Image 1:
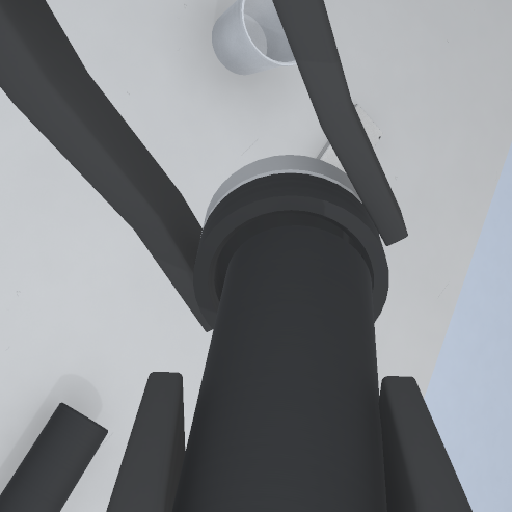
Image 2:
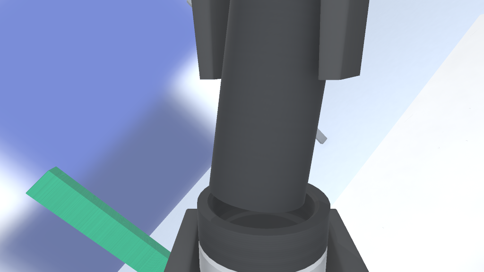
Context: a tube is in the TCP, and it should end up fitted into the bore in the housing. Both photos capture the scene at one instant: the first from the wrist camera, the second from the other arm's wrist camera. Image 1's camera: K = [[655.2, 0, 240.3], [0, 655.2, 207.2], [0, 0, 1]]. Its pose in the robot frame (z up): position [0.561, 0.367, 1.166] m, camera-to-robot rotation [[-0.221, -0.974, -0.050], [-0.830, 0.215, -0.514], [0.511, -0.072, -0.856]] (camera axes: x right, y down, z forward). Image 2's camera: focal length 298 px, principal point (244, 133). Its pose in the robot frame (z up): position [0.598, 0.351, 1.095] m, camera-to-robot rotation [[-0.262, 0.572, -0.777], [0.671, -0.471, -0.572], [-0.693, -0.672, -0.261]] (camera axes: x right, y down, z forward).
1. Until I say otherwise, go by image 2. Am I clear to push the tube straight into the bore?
Not yet. Swing the tube's back end 7° to the left and 4° toward the viewer, pivoting on its tip. Move the tube 2.0 mm to the right. Then slide it straight in.
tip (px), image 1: (297, 285)
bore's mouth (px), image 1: (290, 284)
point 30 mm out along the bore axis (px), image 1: (293, 381)
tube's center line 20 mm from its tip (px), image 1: (292, 357)
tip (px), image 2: (256, 191)
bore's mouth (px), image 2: (262, 198)
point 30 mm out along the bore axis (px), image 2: (264, 102)
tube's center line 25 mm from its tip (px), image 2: (268, 110)
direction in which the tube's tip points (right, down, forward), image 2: [-0.13, 0.98, 0.18]
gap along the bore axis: 2.7 mm
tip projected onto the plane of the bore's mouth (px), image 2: (256, 198)
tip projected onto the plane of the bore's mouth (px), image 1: (297, 278)
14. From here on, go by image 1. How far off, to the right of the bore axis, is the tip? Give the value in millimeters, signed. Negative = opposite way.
1.5
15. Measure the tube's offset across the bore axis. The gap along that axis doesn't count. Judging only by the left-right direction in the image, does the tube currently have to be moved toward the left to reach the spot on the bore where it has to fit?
Yes
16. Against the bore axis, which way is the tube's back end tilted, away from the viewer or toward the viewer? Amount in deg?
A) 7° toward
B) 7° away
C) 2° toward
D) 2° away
B
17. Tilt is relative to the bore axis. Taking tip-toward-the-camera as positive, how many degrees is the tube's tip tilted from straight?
7 degrees
